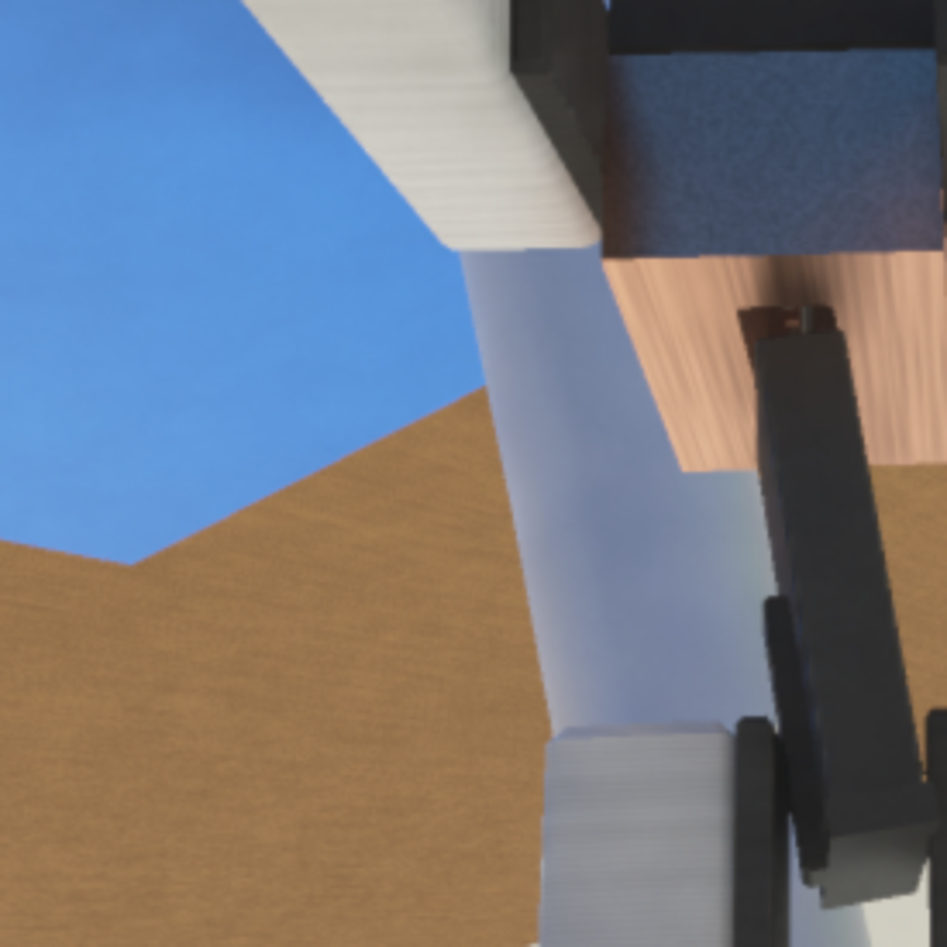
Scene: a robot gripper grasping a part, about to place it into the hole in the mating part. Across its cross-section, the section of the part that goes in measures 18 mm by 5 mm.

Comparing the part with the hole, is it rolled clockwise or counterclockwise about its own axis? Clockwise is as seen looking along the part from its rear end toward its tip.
Clockwise
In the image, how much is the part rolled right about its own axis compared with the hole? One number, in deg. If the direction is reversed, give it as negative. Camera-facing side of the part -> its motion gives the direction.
6
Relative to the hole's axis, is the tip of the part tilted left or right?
Left
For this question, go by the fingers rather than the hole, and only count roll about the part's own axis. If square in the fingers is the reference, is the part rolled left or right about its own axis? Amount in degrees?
6° right
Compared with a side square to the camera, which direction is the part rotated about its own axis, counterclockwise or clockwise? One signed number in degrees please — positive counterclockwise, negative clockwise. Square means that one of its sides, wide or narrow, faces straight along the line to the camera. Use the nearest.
-4
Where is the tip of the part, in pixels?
(797, 397)
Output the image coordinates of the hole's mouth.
(798, 373)
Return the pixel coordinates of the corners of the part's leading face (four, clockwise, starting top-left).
(753, 335), (844, 324), (836, 450), (755, 461)
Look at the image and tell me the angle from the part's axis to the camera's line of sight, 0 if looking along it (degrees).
66
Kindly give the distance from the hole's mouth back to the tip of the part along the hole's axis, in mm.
1.5
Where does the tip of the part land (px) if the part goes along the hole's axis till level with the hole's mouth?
(797, 373)
